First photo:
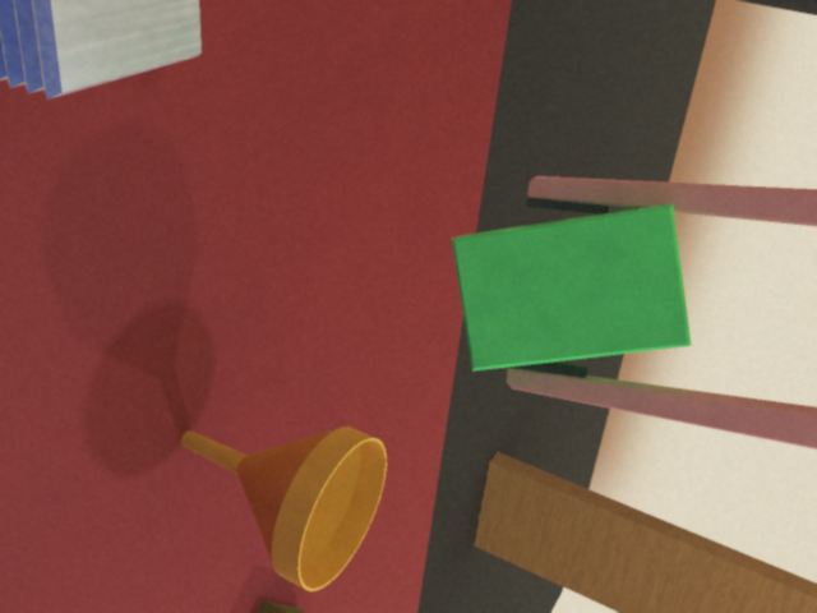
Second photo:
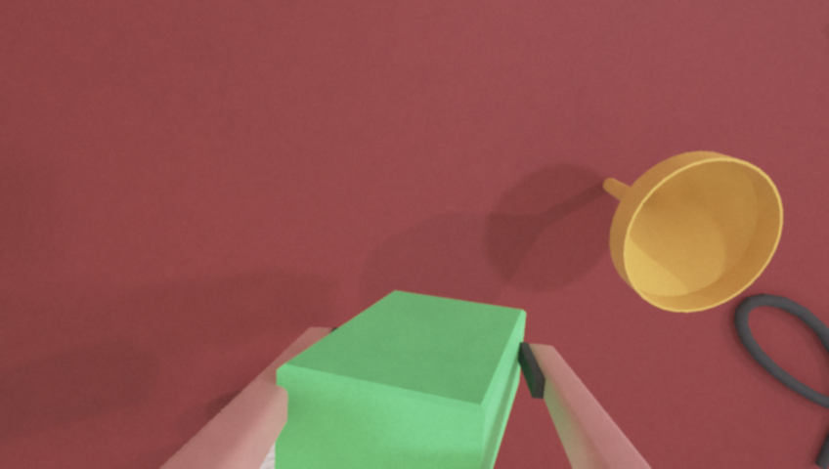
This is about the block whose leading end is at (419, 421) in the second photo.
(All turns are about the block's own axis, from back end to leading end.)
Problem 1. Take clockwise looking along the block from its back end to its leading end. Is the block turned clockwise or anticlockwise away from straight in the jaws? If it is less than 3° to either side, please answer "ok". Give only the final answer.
Clockwise
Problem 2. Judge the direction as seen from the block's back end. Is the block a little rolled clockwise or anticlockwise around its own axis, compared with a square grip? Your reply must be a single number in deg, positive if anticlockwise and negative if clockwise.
-15
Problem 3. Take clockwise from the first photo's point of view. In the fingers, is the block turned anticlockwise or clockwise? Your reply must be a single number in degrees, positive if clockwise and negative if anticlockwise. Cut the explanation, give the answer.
-15
